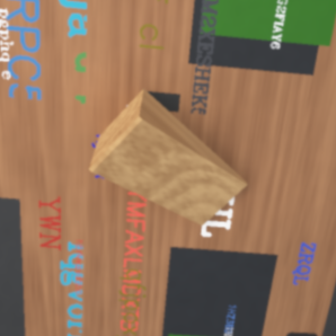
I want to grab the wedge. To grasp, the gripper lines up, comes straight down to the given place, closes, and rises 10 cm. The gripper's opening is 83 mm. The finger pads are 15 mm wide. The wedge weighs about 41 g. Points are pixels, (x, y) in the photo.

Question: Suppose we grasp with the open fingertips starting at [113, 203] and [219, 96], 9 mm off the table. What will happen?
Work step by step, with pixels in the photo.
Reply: Way in: clear.
The fingers overlap it by 25 mm from their tips.
Width at the pads: 35 mm
Once gripped, the pads press on it head-on.
Weight: about 41 g
Center of mass: [158, 157], 2 mm horizontally from the middle of where it's gripped
The pads can hold that.
Answer: It's held firmly, and lifts cleanly.
